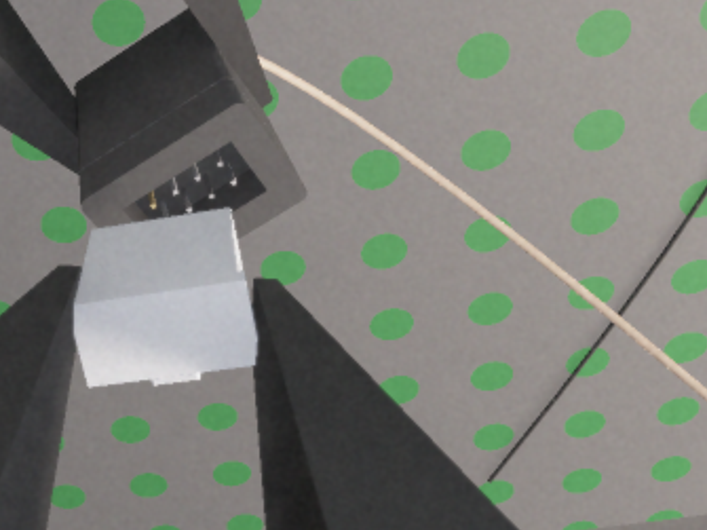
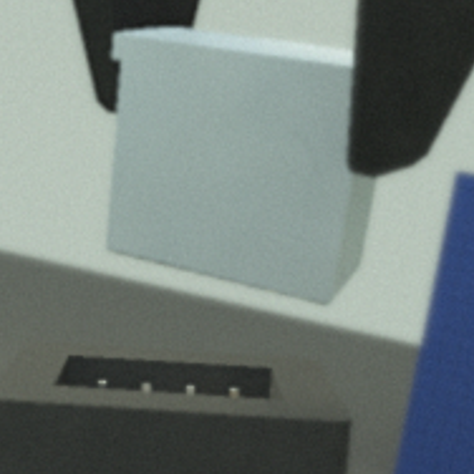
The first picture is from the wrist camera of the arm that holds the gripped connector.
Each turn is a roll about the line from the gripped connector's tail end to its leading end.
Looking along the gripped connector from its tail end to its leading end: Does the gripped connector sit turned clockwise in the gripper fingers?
No
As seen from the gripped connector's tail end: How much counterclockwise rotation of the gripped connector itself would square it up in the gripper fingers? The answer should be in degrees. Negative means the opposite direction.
-13.8
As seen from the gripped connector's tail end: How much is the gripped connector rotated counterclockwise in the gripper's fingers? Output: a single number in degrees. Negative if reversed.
13.8
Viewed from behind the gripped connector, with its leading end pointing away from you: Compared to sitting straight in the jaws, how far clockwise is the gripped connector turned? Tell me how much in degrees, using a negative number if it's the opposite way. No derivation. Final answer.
-13.8
